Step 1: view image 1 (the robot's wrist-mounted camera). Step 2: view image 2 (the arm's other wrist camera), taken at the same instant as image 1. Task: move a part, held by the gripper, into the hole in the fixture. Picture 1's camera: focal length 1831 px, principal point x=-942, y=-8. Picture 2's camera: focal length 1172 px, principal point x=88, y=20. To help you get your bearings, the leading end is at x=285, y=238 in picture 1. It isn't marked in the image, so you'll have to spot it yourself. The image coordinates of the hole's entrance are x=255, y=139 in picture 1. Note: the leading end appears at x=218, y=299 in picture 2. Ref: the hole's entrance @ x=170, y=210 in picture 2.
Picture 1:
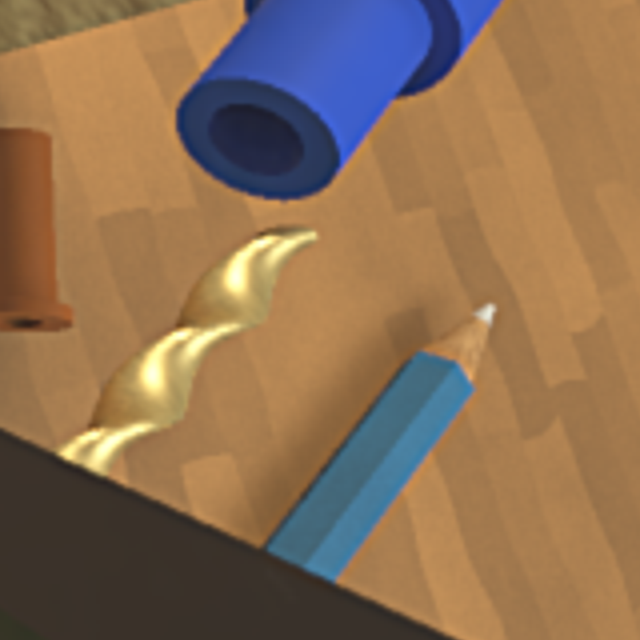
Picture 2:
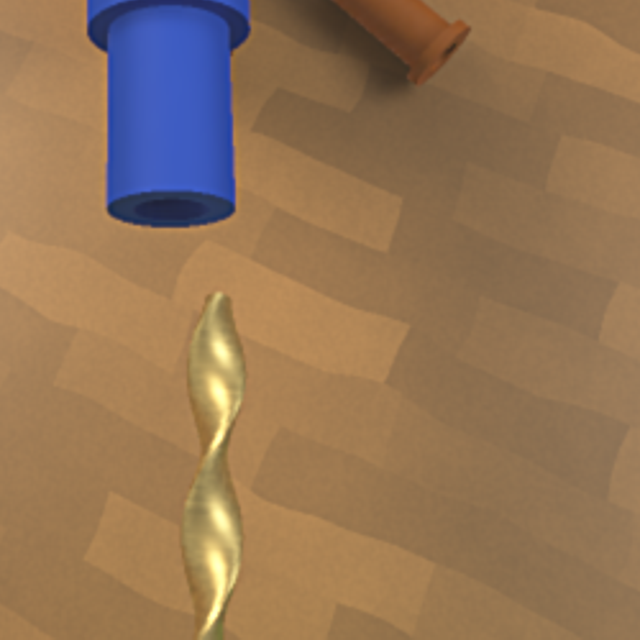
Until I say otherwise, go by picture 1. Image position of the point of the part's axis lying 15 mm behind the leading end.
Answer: x=184, y=354
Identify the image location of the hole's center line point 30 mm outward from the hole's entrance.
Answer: x=66, y=379
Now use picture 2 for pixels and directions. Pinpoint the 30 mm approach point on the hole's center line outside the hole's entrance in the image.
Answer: x=176, y=588
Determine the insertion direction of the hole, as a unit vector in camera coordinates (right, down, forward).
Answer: [0.02, -0.90, 0.44]
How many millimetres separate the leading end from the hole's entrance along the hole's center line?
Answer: 8.8 mm
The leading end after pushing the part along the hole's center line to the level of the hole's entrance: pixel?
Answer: x=215, y=195
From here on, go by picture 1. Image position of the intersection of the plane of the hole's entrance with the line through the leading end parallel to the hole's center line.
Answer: x=335, y=171
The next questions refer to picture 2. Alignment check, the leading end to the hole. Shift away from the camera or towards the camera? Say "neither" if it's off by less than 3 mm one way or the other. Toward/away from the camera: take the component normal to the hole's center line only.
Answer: Away
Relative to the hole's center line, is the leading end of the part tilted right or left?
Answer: Right
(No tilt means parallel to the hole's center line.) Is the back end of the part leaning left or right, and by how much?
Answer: Left, 3°
